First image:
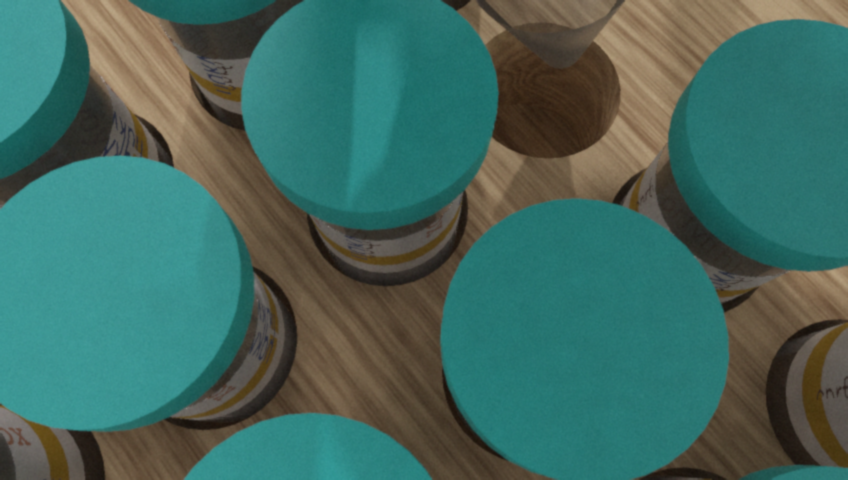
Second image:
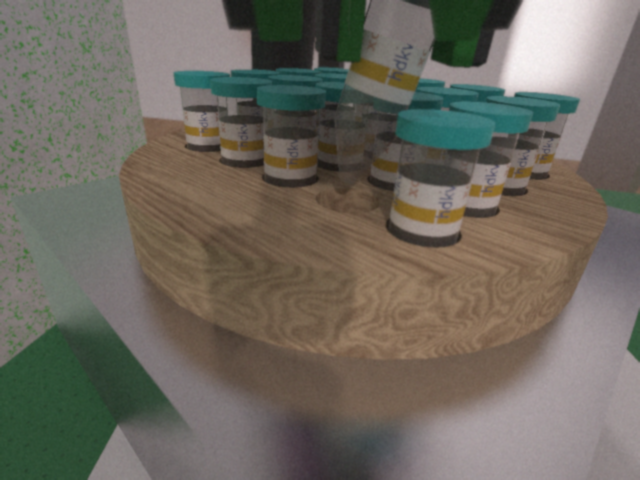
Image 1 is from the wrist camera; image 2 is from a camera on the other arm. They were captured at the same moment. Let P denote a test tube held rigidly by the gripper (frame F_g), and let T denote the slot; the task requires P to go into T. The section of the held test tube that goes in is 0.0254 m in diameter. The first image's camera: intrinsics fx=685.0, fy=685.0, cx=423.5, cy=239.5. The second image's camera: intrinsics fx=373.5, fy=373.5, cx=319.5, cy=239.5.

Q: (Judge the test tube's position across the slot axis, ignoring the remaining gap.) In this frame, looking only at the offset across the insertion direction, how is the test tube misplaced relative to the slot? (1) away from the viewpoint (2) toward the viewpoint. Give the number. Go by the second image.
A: 2

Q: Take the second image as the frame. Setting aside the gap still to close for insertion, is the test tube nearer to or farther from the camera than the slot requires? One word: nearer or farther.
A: nearer

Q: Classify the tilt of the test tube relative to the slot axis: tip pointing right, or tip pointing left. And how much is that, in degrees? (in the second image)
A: 14 degrees left

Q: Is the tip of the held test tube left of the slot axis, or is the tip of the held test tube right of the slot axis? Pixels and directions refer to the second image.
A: Left

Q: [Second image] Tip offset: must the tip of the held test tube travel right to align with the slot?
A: Yes

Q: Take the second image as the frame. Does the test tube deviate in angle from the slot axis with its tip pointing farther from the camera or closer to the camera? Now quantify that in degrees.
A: 1 degree farther
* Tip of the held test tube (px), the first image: (561, 52)
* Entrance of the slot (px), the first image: (544, 88)
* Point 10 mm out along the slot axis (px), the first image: (554, 58)
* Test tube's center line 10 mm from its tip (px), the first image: (558, 15)
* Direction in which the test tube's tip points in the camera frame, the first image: [0.23, 0.34, 0.91]
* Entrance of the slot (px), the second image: (347, 199)
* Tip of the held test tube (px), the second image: (346, 180)
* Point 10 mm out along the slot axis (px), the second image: (349, 178)
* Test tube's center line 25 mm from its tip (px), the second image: (367, 122)
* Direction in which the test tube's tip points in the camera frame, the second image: [-0.28, 0.83, 0.49]
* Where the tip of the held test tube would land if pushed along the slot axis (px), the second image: (345, 201)
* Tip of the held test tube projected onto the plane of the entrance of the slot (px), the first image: (551, 81)

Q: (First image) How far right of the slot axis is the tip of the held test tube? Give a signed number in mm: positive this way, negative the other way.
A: 0.9
